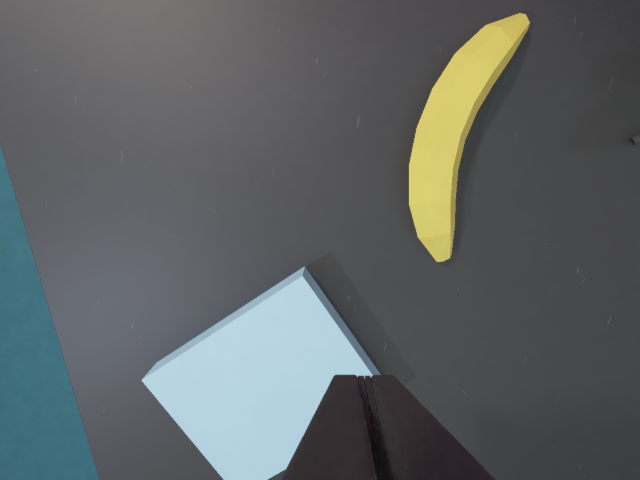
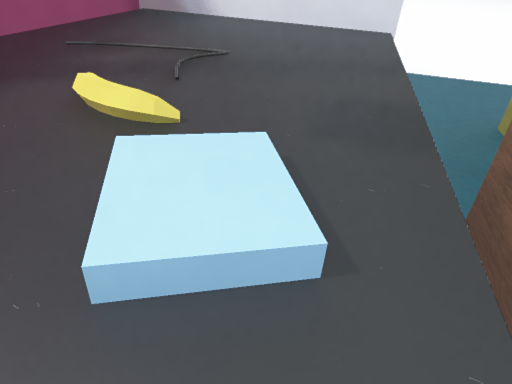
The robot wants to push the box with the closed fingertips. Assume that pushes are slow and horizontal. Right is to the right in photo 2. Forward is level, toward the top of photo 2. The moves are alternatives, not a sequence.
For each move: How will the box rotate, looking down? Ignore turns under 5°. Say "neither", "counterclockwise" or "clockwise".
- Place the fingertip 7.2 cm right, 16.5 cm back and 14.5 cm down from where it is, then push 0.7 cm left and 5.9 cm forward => neither
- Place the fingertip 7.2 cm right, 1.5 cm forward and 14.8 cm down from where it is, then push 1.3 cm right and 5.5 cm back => clockwise
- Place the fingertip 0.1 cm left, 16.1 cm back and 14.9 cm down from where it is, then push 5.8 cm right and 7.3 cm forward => counterclockwise
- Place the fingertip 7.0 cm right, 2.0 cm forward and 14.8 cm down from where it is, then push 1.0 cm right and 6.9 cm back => clockwise
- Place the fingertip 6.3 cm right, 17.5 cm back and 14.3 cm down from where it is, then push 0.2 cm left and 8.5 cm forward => neither
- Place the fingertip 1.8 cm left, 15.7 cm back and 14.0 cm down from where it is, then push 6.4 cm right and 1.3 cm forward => counterclockwise
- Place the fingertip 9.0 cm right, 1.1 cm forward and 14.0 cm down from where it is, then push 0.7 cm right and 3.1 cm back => clockwise
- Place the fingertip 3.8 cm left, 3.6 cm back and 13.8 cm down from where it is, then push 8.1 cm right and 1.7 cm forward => clockwise
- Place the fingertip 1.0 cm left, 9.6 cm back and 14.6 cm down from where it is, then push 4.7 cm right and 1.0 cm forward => neither
